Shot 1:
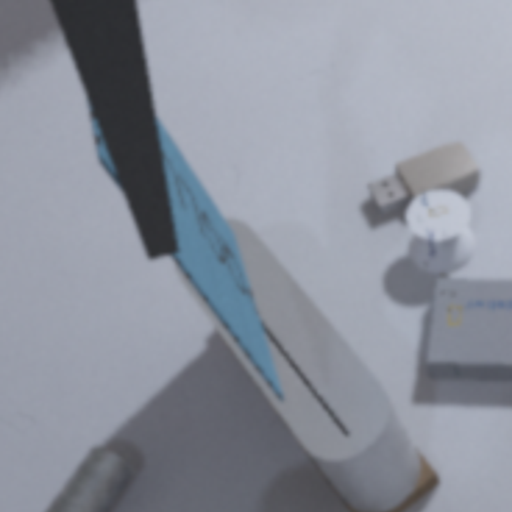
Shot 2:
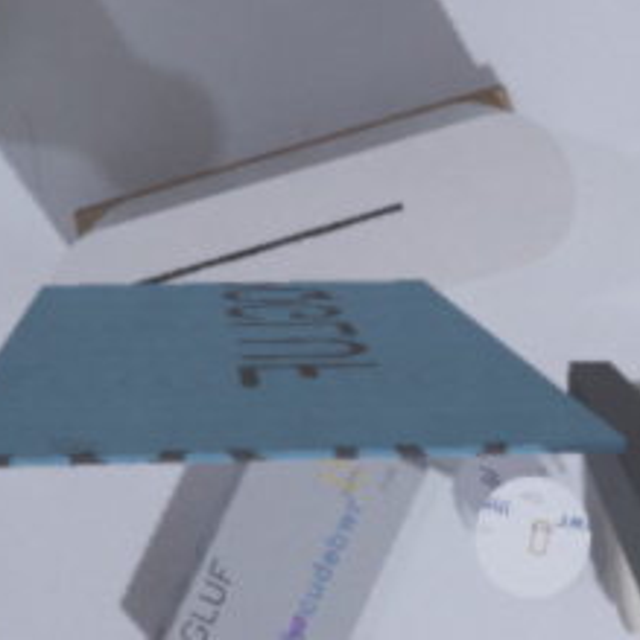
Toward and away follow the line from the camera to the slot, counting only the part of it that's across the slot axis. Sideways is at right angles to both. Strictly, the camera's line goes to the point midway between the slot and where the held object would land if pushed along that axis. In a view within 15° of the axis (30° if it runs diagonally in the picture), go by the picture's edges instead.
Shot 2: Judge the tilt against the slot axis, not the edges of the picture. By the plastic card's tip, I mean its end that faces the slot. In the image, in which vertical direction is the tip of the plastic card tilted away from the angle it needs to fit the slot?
Down
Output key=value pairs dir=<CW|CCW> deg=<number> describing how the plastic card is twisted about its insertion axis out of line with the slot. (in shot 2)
dir=CW deg=16
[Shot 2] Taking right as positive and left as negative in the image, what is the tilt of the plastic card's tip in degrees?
-5°
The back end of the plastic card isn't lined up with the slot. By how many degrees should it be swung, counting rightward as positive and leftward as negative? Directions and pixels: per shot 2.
-5°
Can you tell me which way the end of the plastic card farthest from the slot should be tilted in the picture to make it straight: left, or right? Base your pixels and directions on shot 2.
Left
